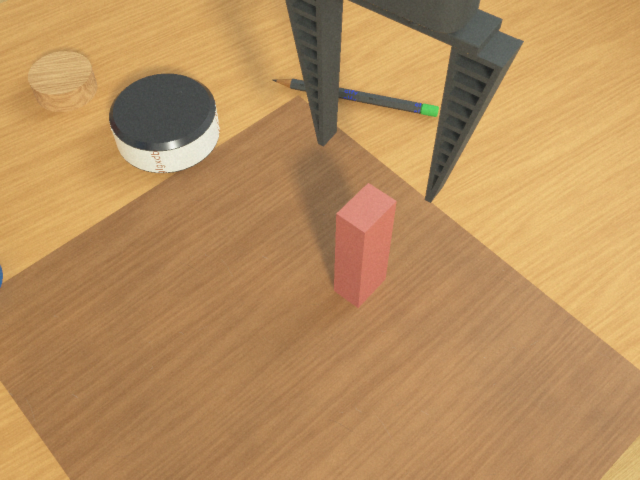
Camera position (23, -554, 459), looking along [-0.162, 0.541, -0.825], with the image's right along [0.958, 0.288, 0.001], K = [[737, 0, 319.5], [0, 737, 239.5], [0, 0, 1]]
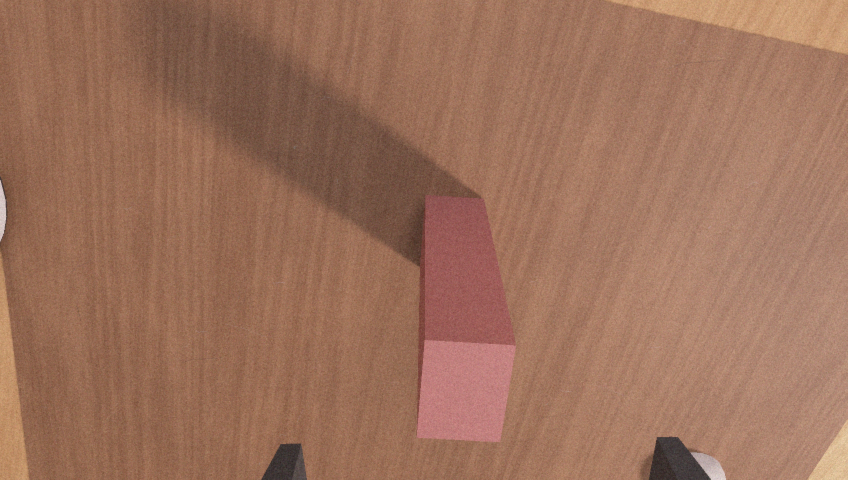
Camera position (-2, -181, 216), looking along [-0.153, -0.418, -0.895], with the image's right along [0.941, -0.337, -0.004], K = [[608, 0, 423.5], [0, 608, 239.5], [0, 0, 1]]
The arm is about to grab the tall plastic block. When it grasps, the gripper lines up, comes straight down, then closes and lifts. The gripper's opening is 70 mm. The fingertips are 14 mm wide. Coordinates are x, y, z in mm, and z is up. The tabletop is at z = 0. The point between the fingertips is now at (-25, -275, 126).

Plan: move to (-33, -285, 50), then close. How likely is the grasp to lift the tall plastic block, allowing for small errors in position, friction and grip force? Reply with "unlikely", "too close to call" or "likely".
likely

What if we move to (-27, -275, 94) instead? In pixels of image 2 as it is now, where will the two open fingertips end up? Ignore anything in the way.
(318, 372) and (599, 367)

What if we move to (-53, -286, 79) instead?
(261, 391) and (505, 387)

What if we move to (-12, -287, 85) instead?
(394, 371) and (656, 365)

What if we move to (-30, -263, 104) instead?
(280, 364) and (587, 358)

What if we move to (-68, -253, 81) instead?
(150, 320) and (414, 315)
